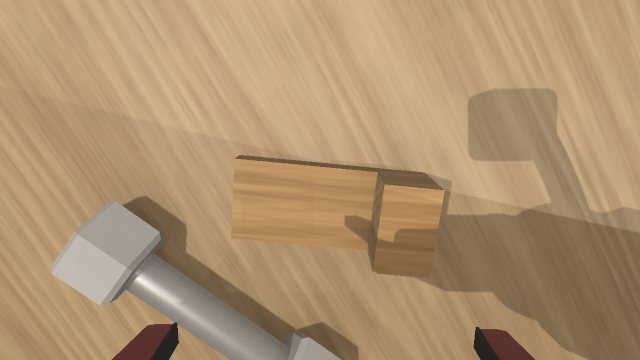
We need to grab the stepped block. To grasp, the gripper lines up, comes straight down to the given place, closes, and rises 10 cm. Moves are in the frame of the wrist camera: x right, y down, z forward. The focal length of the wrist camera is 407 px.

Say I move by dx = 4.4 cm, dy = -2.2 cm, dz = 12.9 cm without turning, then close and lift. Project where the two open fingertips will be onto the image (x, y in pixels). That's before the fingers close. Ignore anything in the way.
(341, 204) and (465, 205)

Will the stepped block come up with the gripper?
Yes

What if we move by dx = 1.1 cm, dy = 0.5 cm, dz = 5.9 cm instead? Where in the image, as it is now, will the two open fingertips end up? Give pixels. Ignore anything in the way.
(261, 286) and (443, 289)
